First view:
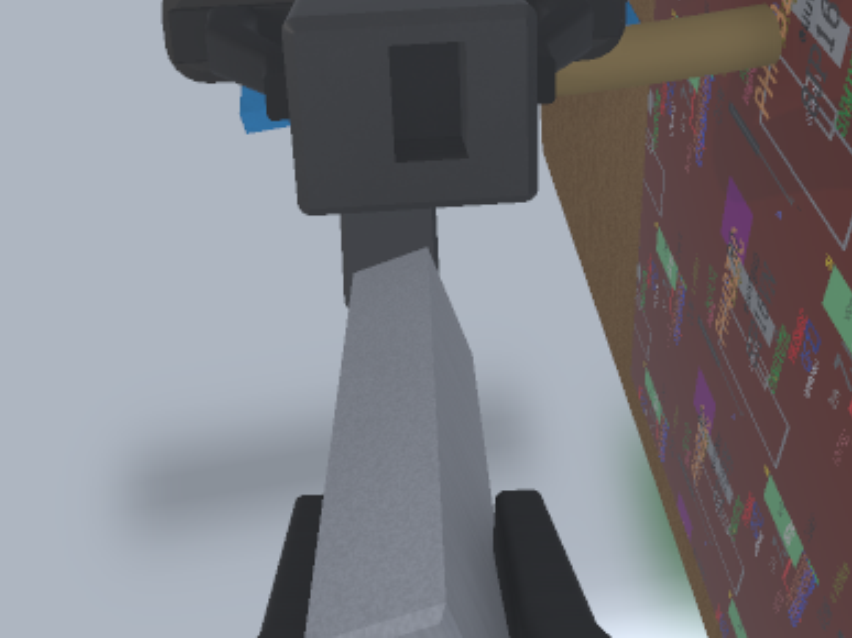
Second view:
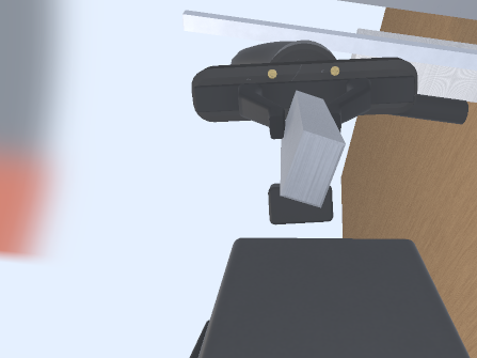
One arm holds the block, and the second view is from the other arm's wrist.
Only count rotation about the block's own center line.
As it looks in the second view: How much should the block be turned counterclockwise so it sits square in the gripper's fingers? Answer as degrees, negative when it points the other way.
22

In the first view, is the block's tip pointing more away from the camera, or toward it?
Away
